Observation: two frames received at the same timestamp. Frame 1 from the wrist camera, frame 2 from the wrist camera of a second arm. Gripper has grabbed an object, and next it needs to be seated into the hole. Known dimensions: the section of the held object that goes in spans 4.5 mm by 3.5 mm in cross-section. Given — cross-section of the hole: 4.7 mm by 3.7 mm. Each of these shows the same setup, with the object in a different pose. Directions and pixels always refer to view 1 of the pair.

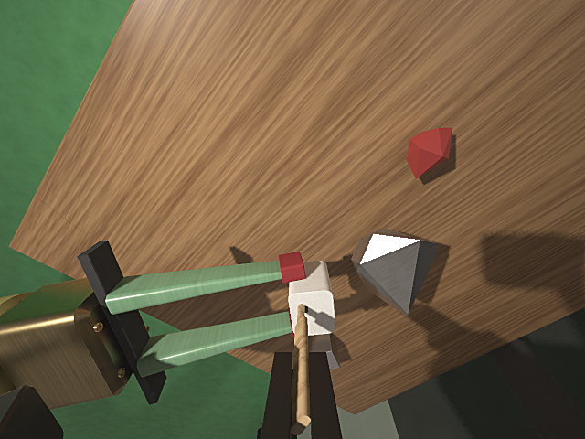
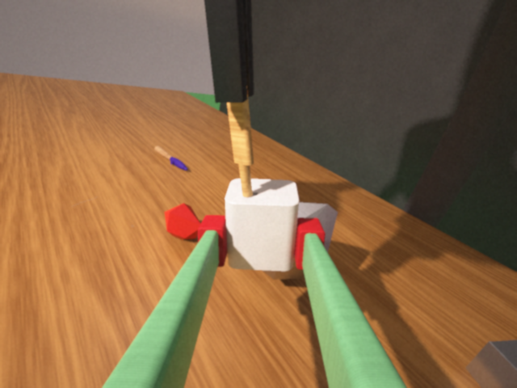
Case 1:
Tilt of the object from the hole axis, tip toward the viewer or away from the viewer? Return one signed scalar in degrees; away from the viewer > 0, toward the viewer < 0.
5
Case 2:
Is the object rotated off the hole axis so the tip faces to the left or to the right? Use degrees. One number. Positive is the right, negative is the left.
1
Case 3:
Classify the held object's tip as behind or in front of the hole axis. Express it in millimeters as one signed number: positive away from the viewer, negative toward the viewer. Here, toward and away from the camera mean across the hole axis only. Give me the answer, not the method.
-2.1

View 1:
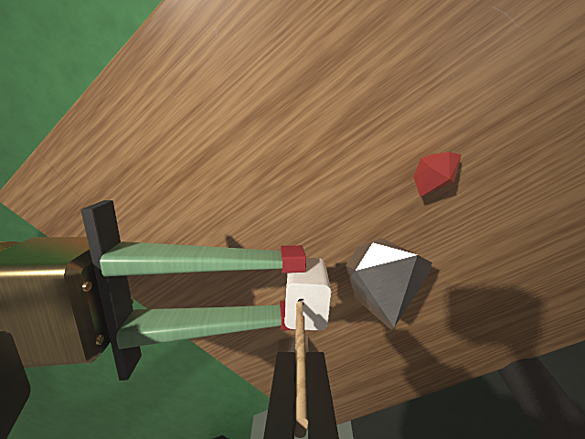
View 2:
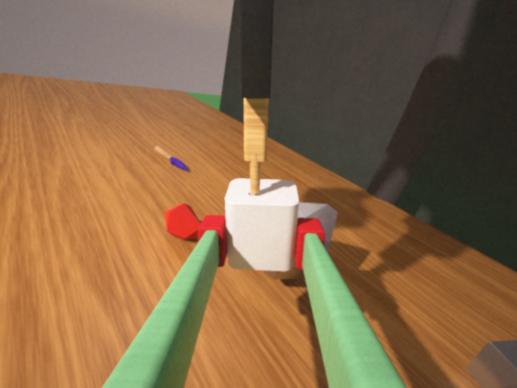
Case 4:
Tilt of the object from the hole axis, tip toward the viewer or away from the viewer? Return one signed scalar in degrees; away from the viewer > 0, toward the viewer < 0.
0
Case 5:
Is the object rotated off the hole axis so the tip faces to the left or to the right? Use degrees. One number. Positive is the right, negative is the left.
0
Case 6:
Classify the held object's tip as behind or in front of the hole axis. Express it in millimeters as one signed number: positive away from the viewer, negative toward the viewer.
0.8

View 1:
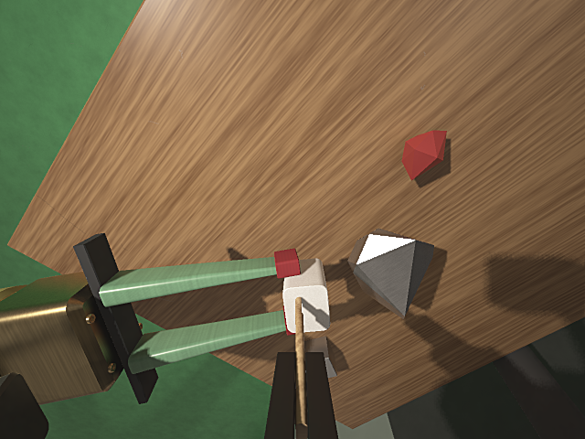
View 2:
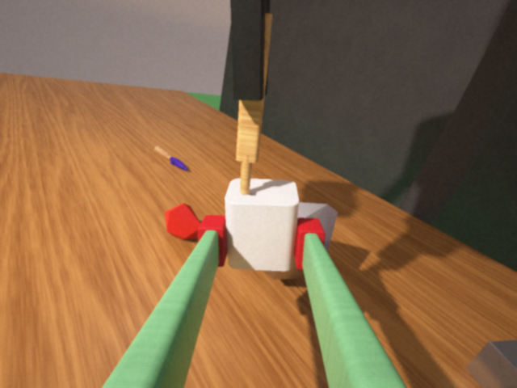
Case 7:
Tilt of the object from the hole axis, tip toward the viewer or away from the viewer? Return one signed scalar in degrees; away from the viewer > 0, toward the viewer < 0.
-4
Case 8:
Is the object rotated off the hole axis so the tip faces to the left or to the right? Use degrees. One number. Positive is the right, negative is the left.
-1
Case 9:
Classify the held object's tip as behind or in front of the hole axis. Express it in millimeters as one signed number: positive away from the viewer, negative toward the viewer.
-3.7

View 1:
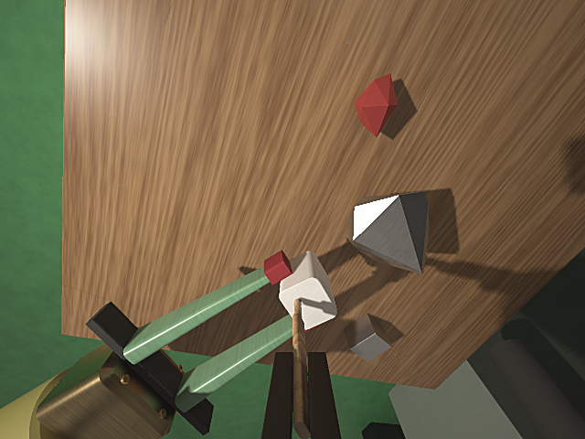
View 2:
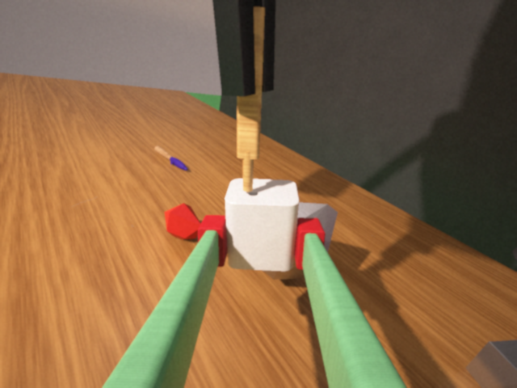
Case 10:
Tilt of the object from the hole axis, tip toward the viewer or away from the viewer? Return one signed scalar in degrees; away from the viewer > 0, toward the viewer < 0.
-1
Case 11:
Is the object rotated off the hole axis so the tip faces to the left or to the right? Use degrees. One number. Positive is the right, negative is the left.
0
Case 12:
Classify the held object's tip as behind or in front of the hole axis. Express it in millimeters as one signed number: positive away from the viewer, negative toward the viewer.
-2.1

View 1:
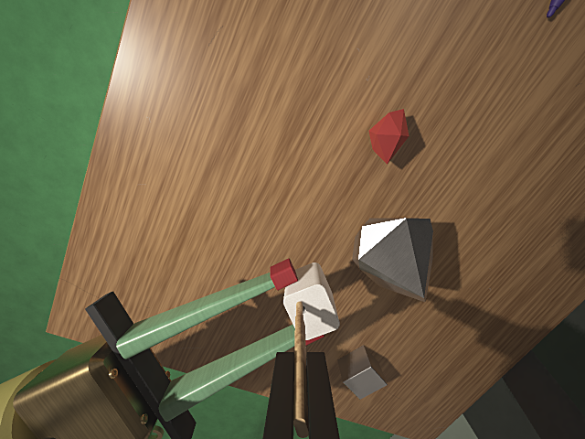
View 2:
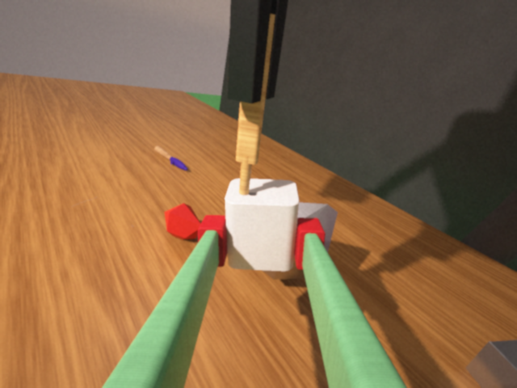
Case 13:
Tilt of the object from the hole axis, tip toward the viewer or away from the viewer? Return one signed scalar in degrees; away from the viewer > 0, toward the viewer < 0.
-6
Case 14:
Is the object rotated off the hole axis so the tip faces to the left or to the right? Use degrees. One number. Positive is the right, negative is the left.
0
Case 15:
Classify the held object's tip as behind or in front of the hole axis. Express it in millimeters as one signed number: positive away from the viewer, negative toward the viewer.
-3.7
